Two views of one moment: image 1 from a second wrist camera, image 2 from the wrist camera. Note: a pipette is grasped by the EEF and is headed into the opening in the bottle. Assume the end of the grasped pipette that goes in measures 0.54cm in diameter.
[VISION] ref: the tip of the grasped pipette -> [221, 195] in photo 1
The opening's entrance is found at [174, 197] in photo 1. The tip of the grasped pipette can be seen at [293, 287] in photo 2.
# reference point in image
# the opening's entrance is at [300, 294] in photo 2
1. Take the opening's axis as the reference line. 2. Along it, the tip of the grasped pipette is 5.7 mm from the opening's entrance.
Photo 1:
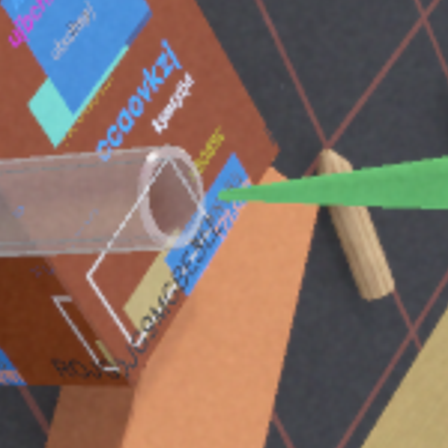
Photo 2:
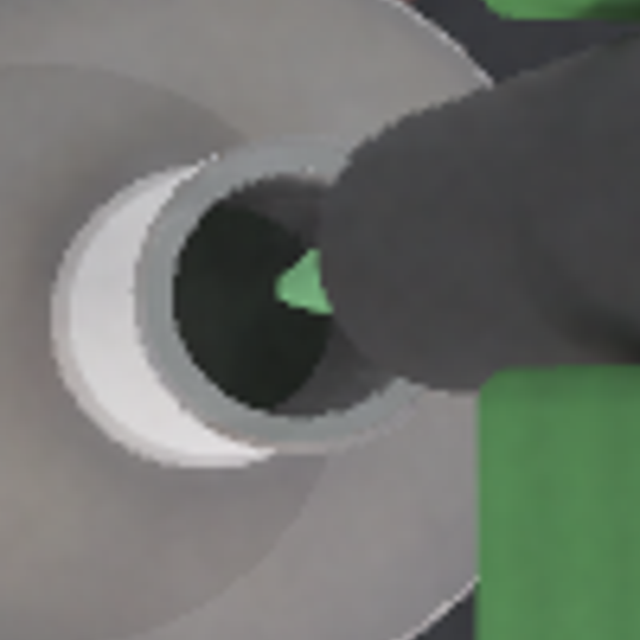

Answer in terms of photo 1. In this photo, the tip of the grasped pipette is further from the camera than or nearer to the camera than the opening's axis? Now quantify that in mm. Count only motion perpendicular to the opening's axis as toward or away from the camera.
0.8 mm further
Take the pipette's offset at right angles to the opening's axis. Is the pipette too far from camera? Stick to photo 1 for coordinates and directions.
Yes
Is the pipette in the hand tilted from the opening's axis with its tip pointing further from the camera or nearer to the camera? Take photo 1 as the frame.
further
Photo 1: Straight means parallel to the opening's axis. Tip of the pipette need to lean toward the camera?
Yes
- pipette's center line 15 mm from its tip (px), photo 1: [338, 189]
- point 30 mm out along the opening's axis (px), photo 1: [420, 181]
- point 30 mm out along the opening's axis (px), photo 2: [405, 269]
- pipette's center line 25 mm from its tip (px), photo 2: [423, 258]
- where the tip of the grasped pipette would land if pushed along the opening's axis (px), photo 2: [276, 292]
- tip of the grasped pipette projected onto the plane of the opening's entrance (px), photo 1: [179, 198]
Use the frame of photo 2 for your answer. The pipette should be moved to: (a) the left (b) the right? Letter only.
b
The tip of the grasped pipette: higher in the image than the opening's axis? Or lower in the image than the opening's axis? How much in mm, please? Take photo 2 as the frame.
0.1 mm higher
